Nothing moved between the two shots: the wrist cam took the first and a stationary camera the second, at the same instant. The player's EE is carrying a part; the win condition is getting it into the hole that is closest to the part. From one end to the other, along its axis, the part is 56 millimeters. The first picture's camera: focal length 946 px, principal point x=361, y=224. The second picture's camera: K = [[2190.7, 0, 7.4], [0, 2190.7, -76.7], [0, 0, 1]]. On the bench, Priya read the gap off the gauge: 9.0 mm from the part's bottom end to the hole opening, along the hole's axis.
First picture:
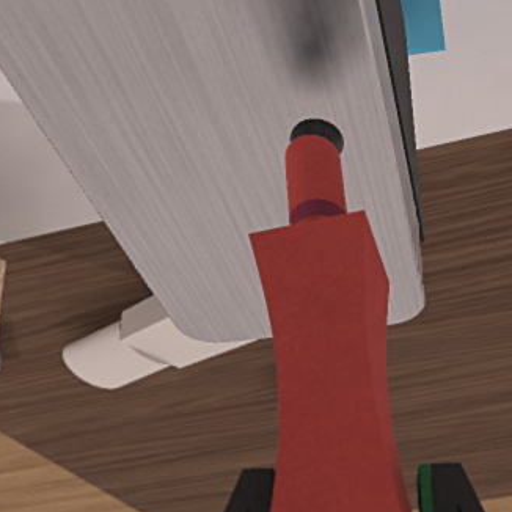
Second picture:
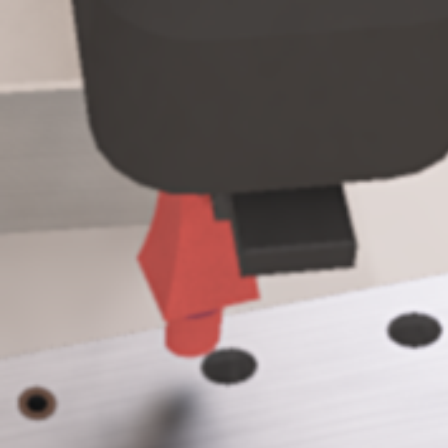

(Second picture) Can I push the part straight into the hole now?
Not yet. Swing the part's tail end 2.0° to the right and 3.5° nearer to the camera, pivoting on its tip. Twist it 2.4° clockwise, as seen from its tail end. Move the part 7.1 mm to the right and 2.5 mm further from the camera. Then guide it straight in.
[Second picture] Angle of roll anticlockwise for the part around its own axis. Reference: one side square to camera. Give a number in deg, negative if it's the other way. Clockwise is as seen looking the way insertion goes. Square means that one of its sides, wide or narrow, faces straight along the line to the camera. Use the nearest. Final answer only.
24.2
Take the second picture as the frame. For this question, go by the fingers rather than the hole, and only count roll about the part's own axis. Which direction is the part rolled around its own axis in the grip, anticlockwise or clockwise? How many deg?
anticlockwise, 11.4°
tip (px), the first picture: x=312, y=157
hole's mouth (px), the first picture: x=317, y=141
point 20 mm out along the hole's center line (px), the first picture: x=318, y=254
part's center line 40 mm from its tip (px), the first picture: x=339, y=430
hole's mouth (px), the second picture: x=229, y=366
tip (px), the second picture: x=192, y=341
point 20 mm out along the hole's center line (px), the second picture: x=240, y=299
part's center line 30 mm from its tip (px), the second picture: x=203, y=226
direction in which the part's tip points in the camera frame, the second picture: [-0.01, 0.76, 0.65]
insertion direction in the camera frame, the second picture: [-0.03, 0.71, 0.70]
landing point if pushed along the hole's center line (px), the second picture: x=187, y=370
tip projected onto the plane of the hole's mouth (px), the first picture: x=312, y=107
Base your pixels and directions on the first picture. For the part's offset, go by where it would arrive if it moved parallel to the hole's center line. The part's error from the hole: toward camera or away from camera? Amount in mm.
Toward camera, 7.5 mm.
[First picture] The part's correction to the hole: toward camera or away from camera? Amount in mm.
Away from camera, 7.5 mm.
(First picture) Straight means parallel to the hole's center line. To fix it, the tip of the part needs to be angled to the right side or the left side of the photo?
It needs to be angled to the right side.
